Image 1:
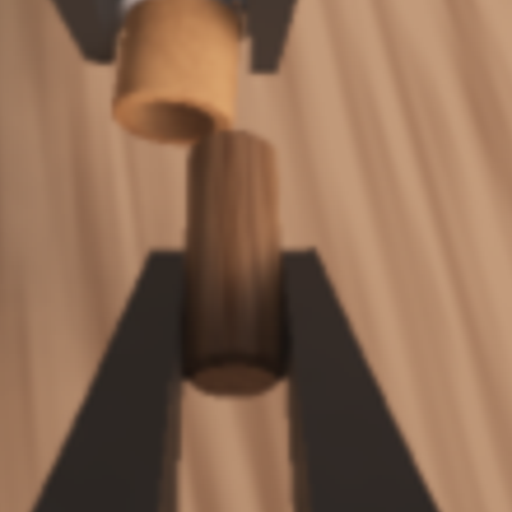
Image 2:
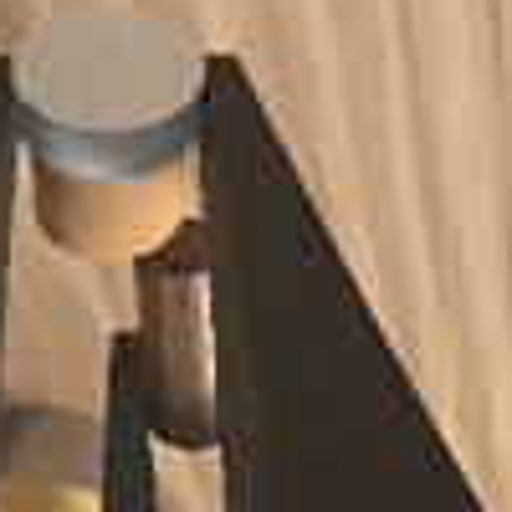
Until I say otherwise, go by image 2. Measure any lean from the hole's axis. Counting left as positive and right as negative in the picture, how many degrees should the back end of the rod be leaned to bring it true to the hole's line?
4.7°
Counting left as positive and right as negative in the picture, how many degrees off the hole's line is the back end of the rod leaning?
-4.7°
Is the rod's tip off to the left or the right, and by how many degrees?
The left, 4.7°
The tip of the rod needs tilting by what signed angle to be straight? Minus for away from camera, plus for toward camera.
+12.0°
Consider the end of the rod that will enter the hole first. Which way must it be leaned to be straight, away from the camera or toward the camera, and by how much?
Toward the camera, 12.0°
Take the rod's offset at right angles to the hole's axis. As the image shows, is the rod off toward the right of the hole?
Yes
